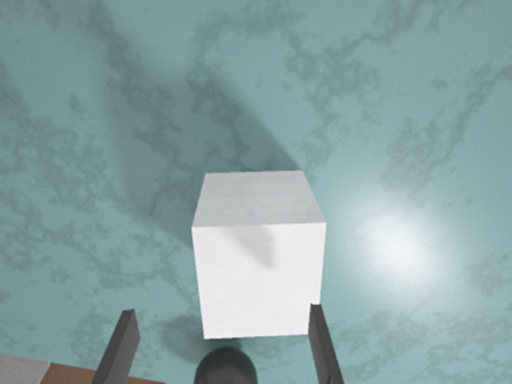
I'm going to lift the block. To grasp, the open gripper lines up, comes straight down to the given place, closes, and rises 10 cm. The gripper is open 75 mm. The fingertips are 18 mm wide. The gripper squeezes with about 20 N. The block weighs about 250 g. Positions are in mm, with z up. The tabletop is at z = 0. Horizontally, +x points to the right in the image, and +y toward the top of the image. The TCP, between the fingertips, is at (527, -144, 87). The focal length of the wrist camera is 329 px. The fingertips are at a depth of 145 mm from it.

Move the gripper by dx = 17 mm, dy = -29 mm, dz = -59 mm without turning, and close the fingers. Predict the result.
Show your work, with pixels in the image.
Open fingertips: (198, 283) and (314, 279)
Their height above the table: 28 mm
Way in: clear.
The fingers overlap it by 37 mm from their tips.
Width at the pads: 60 mm
Once gripped, the pads press on it head-on.
Weight: about 250 g
Center of mass: (257, 248), 32 mm horizontally from the middle of where it's gripped
The pads can hold that.
Answer: It's held firmly, and lifts cleanly.
